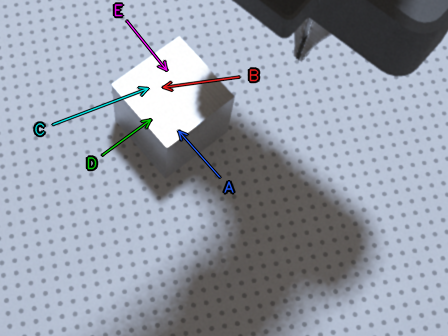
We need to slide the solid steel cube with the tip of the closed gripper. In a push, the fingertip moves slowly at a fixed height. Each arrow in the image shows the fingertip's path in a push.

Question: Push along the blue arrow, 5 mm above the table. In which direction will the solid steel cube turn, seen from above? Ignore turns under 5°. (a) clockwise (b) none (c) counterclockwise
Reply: b
